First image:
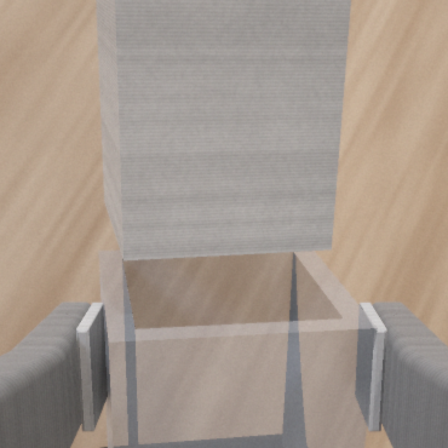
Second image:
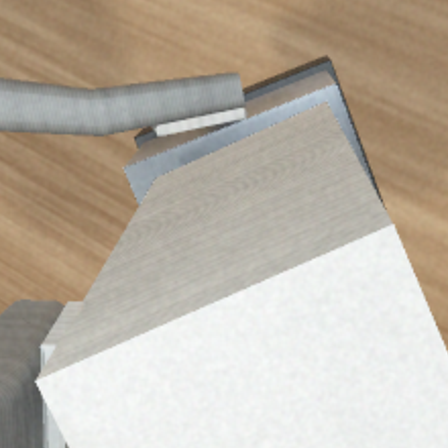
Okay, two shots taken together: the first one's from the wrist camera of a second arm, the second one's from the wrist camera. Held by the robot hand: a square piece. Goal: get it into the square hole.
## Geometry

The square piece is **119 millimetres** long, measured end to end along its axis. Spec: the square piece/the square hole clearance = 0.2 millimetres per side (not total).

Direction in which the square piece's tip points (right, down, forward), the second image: [0.00, -0.28, 0.96]
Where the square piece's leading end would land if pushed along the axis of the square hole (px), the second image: x=277, y=215

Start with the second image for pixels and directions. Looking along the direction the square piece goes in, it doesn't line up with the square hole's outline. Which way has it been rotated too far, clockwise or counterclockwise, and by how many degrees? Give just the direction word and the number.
counterclockwise 3

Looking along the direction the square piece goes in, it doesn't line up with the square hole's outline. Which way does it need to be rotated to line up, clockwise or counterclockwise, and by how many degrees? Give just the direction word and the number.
clockwise 3
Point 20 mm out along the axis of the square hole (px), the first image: x=226, y=156
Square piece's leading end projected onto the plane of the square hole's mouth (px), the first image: x=208, y=281
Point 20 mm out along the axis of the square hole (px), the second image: x=270, y=254

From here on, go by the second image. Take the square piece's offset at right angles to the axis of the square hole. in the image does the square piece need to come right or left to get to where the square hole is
left

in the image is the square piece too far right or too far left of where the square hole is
too far right

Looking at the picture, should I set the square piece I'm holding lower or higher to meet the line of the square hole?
lower
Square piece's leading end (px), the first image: x=209, y=223
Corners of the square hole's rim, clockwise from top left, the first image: x=122, y=257, x=293, y=251, x=343, y=318, x=135, y=329
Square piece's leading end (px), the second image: x=278, y=225

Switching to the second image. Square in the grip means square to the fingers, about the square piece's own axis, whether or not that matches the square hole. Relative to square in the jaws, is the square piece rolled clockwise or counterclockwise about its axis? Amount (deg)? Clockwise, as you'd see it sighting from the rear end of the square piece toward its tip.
Counterclockwise, 25°
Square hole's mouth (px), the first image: x=223, y=285
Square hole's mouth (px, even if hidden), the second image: x=270, y=232

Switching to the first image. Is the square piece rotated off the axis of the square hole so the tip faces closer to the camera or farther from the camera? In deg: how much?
0°

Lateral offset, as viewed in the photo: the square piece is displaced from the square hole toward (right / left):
Left

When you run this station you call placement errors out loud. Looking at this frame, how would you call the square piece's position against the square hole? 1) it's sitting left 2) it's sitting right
1
